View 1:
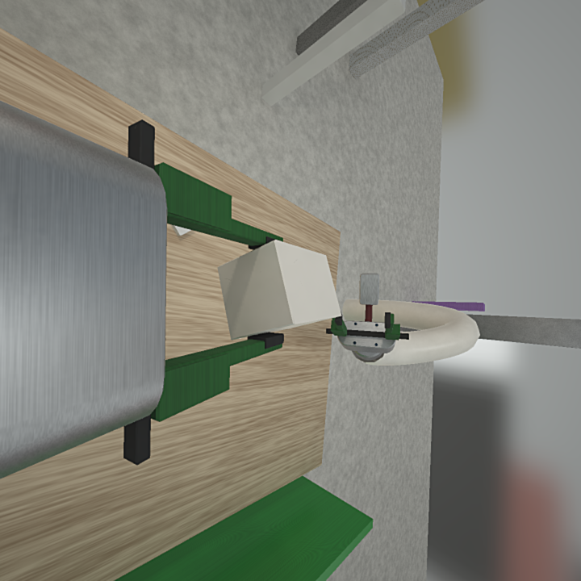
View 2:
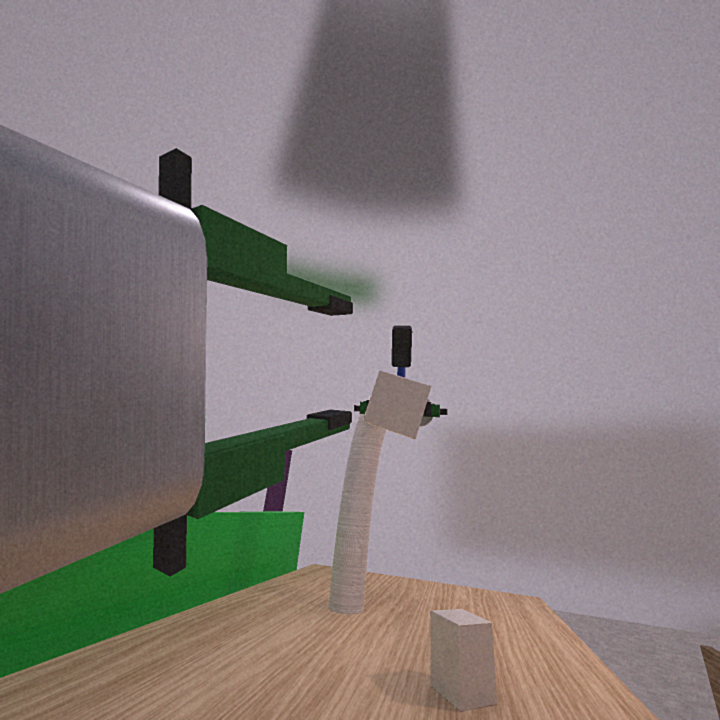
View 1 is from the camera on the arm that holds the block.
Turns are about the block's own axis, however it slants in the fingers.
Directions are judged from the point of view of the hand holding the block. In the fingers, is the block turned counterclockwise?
Yes
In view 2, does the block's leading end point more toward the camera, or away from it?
Toward
